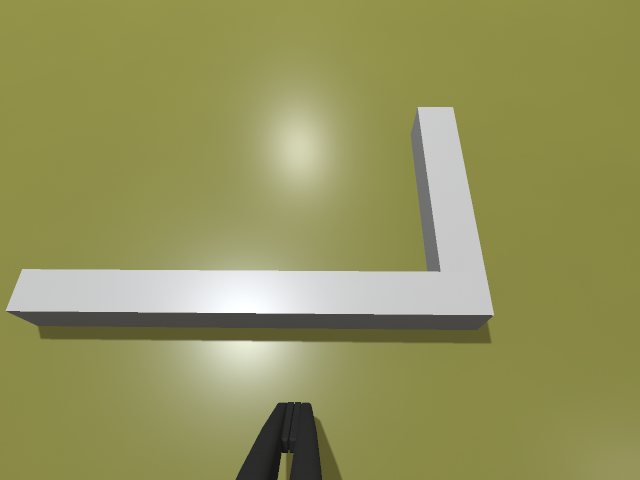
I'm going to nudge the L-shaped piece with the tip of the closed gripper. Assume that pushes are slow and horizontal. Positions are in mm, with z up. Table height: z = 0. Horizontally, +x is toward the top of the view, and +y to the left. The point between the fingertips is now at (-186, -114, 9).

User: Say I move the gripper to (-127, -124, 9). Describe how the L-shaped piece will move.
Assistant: It slides along with almost no turn.
